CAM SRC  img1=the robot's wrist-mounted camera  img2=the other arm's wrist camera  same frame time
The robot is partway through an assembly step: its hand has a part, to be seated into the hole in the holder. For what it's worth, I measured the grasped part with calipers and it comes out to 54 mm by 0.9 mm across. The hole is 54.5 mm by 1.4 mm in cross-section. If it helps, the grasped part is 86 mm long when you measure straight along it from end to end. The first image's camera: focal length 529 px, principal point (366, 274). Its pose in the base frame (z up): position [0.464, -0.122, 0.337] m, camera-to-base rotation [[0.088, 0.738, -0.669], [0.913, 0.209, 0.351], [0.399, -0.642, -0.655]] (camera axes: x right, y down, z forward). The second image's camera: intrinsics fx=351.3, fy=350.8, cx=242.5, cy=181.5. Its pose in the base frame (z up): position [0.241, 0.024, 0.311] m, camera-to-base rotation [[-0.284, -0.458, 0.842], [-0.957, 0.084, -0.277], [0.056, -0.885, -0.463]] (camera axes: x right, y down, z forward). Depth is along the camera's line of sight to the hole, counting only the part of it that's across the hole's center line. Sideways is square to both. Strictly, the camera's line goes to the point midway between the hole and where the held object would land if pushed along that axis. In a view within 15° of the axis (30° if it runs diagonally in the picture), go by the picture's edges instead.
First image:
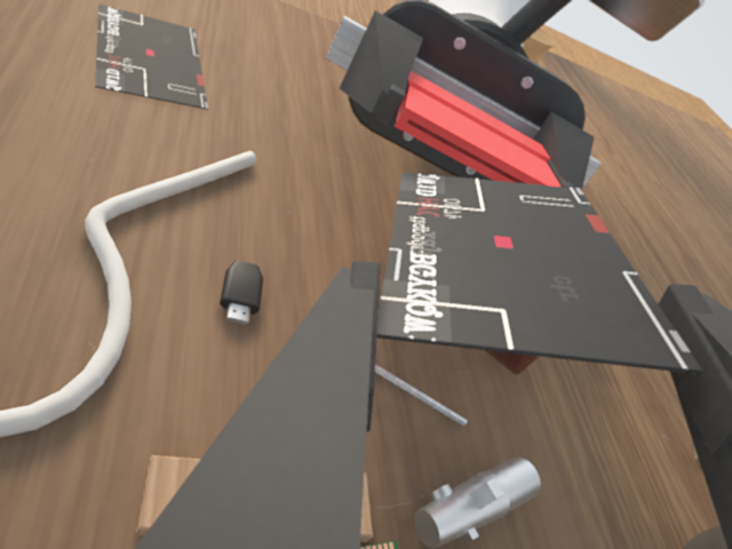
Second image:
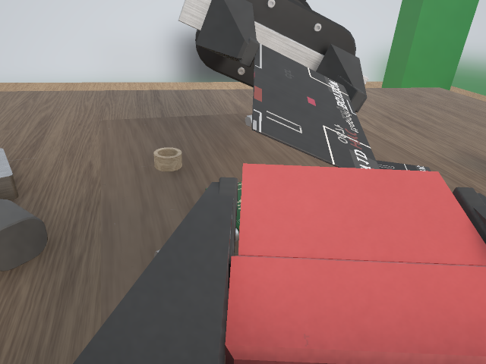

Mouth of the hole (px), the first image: (481, 161)
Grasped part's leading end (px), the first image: (489, 181)
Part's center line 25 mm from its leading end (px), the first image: (497, 212)
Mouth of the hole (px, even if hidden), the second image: (338, 176)
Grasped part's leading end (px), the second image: (323, 160)
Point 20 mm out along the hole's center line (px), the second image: (328, 141)
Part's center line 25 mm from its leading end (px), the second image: (314, 123)
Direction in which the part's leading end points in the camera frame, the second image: [-0.04, 0.64, -0.77]
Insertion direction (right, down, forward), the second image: [-0.03, 0.64, -0.77]
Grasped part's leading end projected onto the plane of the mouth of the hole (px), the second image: (328, 180)
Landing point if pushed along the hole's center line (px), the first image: (486, 170)
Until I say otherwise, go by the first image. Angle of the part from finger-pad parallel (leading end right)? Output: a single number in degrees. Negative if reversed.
4
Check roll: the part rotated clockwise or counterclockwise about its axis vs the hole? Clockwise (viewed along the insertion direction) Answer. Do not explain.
Counterclockwise
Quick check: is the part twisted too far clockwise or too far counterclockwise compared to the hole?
counterclockwise
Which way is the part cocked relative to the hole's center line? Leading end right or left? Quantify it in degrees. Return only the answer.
0°
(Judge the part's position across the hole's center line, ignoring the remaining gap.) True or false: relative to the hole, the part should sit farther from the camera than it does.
False
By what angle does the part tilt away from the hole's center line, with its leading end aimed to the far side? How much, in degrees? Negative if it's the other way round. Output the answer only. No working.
0
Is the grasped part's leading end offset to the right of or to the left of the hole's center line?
Right
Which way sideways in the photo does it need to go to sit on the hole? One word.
left
